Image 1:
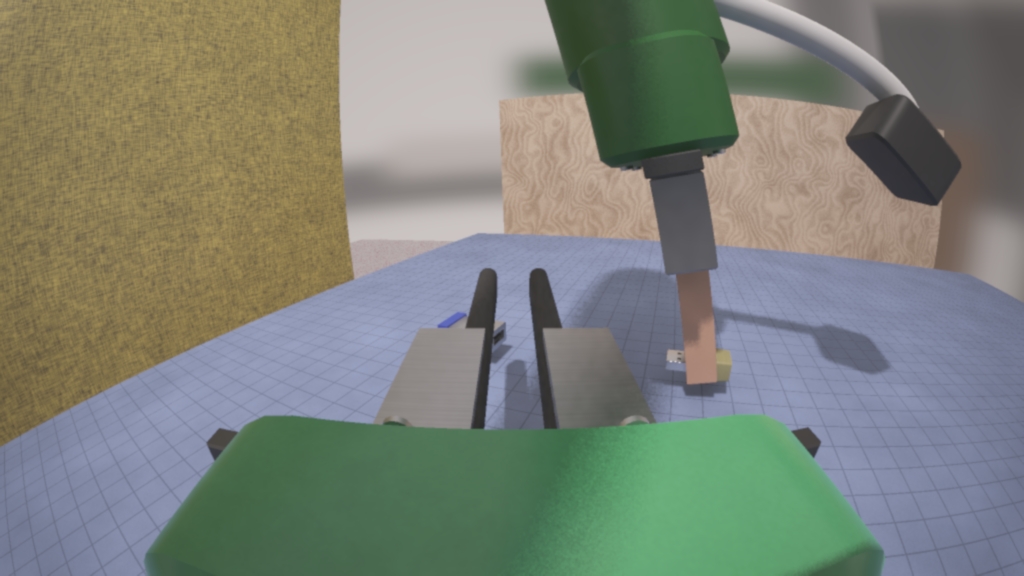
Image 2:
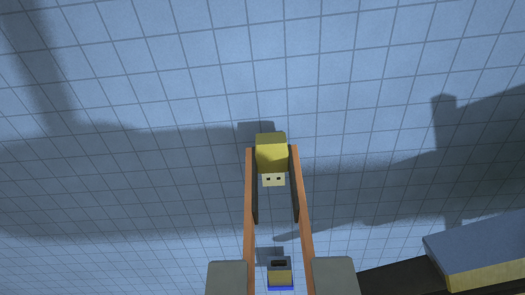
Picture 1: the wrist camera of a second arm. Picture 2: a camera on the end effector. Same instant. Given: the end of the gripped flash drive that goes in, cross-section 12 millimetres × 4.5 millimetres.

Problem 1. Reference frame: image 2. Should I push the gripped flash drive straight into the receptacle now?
Yes. It's lined up and straight, so slide it straight in.

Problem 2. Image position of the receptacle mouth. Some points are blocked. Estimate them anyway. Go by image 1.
(498, 337)

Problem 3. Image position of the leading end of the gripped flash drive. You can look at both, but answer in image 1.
(666, 359)

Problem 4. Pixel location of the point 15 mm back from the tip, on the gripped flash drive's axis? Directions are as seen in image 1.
(698, 362)

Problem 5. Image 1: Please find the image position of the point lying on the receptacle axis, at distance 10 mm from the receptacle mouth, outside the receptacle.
(516, 339)

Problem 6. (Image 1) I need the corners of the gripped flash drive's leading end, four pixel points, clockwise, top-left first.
(667, 349), (666, 360), (665, 369), (666, 357)

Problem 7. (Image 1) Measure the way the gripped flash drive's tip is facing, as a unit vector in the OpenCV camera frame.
[-0.92, -0.09, 0.39]

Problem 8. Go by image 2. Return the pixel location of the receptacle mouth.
(278, 263)

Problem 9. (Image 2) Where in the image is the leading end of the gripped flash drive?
(273, 183)

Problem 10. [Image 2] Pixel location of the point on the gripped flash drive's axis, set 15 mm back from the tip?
(272, 162)

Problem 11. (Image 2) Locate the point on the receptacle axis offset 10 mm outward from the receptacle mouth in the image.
(278, 256)

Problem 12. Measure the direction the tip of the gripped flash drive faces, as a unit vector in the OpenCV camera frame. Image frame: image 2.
[0.09, 0.81, 0.58]

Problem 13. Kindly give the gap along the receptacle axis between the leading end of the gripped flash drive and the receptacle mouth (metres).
0.0847

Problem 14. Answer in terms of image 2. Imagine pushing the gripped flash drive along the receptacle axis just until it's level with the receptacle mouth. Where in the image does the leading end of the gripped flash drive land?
(279, 263)

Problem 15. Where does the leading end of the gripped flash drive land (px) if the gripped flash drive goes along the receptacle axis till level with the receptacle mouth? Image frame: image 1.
(498, 336)
